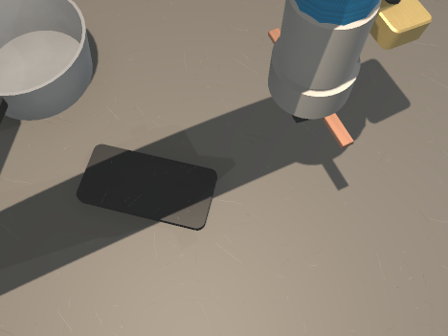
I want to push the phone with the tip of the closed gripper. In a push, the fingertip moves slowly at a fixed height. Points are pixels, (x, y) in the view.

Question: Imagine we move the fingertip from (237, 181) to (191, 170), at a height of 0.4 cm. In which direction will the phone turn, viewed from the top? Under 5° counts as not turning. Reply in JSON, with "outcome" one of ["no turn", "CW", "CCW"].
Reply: {"outcome": "CCW"}
